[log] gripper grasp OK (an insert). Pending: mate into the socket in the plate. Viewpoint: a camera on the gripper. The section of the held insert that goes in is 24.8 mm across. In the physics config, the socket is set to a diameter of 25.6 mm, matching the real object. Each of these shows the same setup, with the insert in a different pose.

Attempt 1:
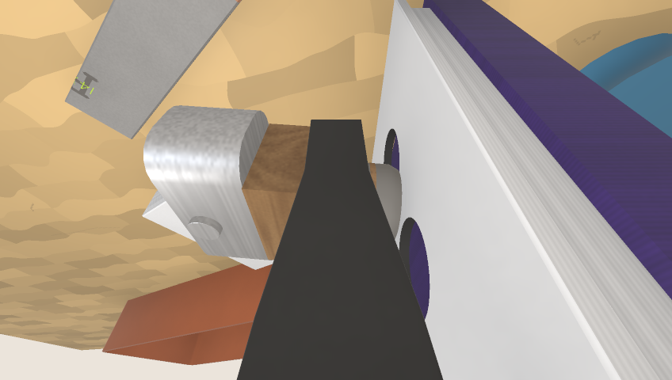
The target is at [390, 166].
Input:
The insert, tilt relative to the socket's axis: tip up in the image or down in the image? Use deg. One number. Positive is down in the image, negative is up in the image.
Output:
+4
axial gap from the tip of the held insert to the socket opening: 1.1 mm

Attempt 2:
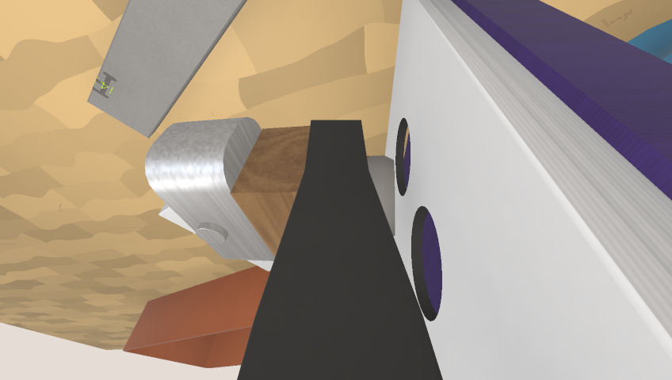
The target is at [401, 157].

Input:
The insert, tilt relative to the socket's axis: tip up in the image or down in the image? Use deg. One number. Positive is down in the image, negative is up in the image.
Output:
-1
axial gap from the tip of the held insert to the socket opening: 4.2 mm

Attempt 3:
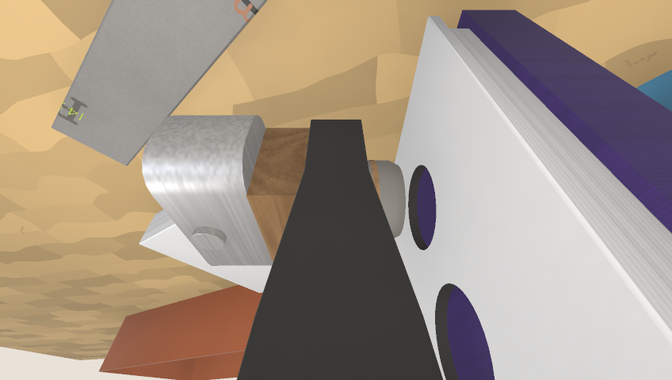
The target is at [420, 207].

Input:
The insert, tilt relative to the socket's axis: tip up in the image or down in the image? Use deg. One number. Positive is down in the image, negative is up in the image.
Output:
0
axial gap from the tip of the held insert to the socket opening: 6.8 mm

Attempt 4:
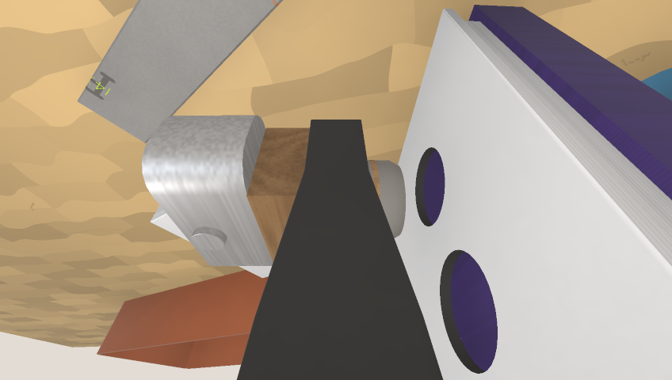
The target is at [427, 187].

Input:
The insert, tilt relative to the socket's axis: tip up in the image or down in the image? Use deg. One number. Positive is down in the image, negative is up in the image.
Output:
-2
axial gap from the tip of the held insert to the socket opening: 11.1 mm

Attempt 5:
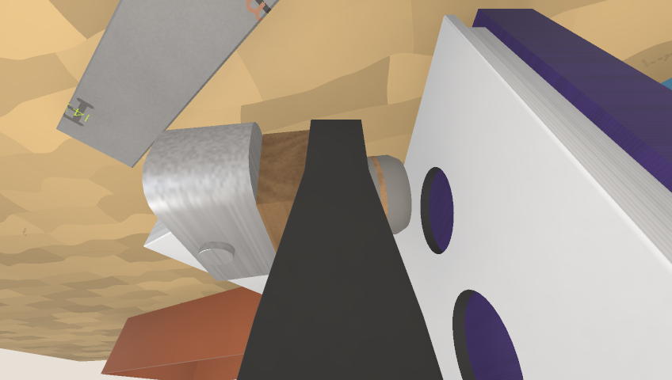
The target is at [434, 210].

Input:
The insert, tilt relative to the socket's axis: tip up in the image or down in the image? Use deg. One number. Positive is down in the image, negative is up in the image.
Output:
-6
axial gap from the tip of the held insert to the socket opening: 9.4 mm

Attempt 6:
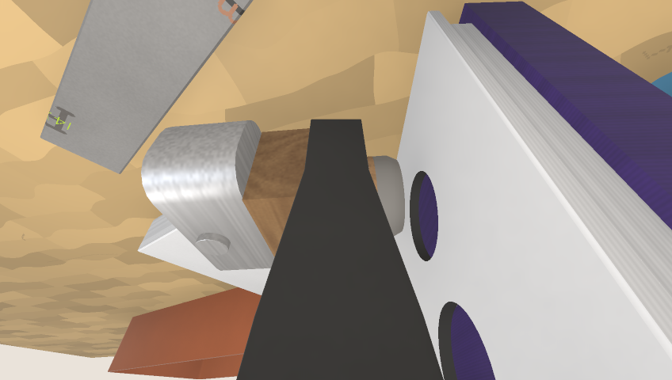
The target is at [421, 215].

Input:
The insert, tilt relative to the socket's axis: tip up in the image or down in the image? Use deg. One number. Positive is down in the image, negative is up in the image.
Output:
-2
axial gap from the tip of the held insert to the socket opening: 5.8 mm
